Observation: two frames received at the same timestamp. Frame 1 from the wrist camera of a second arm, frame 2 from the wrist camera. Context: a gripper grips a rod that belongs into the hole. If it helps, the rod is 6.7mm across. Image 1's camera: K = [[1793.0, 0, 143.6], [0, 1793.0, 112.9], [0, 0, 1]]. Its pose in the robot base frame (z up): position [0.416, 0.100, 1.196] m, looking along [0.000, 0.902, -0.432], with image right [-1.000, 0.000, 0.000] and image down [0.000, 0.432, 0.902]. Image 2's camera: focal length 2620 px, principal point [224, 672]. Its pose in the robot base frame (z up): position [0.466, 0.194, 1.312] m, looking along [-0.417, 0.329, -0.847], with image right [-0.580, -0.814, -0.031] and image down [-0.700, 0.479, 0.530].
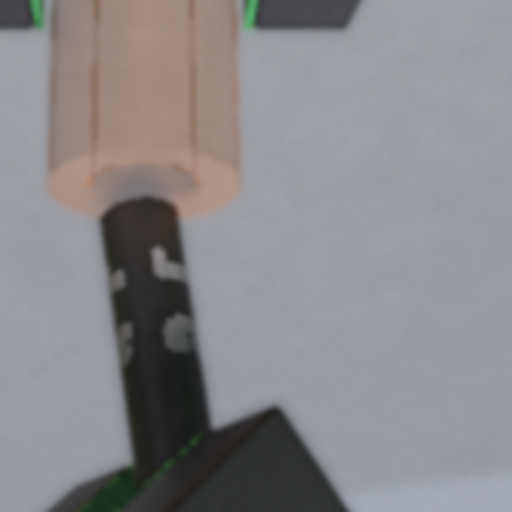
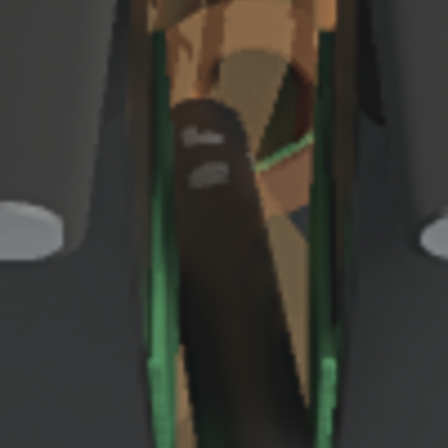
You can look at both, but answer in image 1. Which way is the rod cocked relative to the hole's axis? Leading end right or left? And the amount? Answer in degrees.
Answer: left, 8°
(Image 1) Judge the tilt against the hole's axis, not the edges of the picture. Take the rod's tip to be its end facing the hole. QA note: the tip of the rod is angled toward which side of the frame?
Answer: Left
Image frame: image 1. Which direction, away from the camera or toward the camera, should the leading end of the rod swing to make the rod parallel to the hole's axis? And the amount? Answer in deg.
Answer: toward, 3°
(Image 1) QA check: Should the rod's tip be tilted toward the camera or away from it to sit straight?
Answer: The tip should be tilted 3° toward the camera.
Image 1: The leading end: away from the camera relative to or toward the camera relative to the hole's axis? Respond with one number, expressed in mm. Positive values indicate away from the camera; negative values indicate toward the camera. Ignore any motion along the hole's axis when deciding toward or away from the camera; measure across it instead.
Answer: 4.2
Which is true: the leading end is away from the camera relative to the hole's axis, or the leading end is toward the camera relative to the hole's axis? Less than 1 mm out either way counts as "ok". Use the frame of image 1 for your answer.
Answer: away
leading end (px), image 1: [138, 212]
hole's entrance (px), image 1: [144, 187]
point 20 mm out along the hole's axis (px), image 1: [144, 430]
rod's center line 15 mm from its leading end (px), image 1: [163, 384]
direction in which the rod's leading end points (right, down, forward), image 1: [-0.14, -0.87, 0.47]
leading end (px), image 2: [198, 140]
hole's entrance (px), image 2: [252, 110]
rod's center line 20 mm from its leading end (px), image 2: [224, 278]
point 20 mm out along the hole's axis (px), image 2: [243, 223]
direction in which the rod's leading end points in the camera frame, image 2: [-0.09, -0.60, 0.80]
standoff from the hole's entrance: 0.5 mm
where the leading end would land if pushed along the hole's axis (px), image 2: [199, 137]
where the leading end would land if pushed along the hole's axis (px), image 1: [138, 206]
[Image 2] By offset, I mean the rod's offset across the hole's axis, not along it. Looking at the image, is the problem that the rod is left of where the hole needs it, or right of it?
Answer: It's left of it.
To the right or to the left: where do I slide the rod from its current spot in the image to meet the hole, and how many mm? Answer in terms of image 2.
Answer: To the right, 3.5 mm
